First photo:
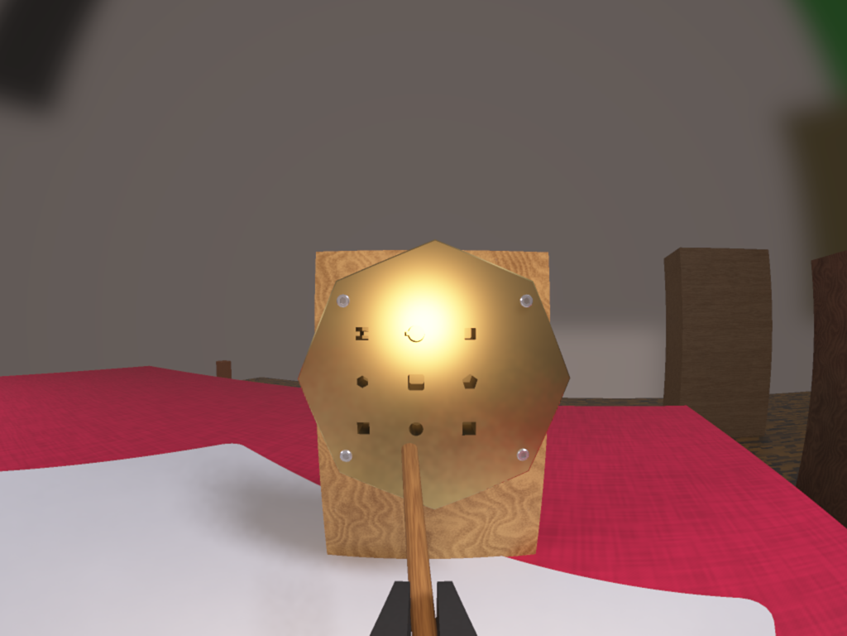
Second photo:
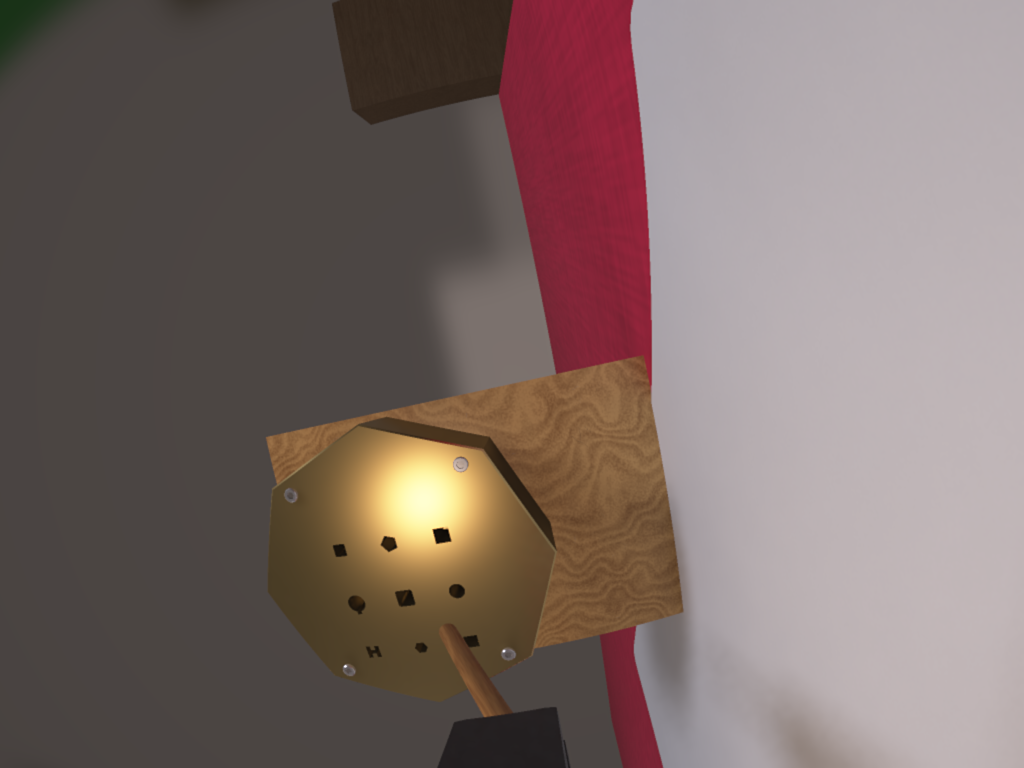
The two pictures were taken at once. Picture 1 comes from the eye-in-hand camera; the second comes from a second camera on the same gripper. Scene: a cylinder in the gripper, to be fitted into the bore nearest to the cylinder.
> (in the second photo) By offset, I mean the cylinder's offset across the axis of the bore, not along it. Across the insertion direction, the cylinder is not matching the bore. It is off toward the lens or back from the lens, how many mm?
Back from the lens, 1.6 mm.
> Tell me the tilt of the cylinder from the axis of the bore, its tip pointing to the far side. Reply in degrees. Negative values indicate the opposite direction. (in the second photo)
14
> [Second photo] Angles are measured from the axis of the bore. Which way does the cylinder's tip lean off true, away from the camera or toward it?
Away
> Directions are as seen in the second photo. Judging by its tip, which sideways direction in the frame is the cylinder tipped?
Left
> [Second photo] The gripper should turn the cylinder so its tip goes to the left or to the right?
So the tip goes to the right.
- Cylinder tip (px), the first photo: (409, 448)
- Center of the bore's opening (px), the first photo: (416, 429)
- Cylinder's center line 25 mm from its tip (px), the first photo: (413, 504)
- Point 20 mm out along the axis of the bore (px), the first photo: (415, 444)
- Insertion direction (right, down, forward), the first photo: [0.00, 0.01, 1.00]
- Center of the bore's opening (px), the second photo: (456, 591)
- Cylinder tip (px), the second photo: (447, 631)
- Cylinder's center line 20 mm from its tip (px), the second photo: (463, 658)
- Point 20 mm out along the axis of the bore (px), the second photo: (448, 618)
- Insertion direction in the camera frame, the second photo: [0.01, 0.00, 1.00]
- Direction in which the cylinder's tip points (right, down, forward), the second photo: [-0.32, 0.15, 0.94]
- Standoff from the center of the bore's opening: 24.8 mm
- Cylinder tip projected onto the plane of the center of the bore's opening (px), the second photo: (458, 595)
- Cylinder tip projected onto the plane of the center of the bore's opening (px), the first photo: (411, 429)
